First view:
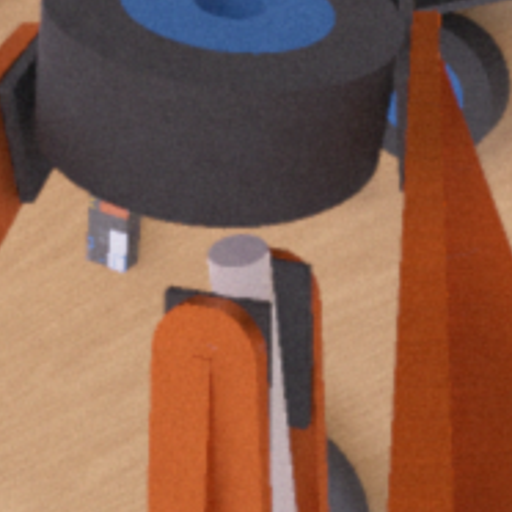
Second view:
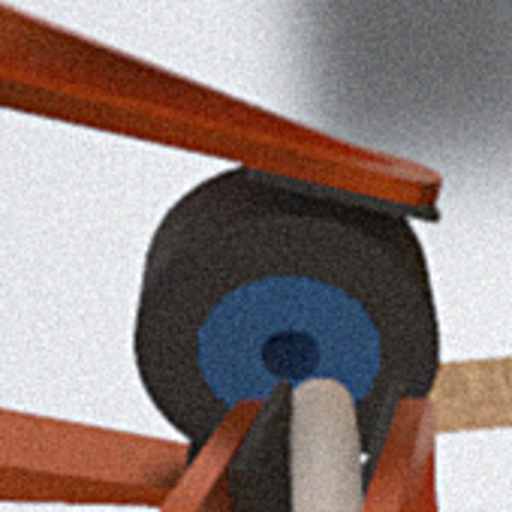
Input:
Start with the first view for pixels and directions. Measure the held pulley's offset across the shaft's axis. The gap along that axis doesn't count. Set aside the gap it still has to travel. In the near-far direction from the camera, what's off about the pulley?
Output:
It's too near the camera.
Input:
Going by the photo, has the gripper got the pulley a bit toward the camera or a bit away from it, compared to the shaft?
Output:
A bit toward the camera, 3.4 mm.
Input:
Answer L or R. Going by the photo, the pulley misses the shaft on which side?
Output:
L
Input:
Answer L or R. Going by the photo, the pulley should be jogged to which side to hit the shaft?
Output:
R
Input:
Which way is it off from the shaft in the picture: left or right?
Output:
Left
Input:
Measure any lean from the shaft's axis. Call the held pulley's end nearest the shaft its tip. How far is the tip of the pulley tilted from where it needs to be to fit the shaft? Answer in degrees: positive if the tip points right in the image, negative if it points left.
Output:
-12°
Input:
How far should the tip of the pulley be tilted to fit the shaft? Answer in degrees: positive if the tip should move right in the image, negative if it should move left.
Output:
+12°
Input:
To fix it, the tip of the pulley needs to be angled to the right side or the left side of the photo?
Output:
It needs to be angled to the right side.
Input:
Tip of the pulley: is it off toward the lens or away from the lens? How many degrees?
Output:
Away from the lens, 5°
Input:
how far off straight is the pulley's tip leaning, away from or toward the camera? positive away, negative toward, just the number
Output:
+5°
